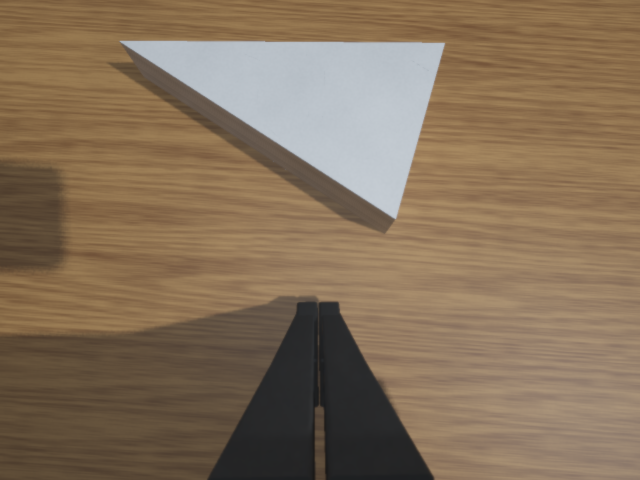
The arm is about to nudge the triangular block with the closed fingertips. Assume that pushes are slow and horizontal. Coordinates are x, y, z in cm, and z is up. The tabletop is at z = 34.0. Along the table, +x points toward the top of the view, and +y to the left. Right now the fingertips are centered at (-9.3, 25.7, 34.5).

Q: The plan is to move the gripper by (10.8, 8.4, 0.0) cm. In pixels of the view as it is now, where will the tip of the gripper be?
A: (96, 30)

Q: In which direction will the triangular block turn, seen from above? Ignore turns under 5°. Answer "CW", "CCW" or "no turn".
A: no turn

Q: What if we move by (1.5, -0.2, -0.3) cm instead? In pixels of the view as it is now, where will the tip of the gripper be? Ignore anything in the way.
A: (324, 277)
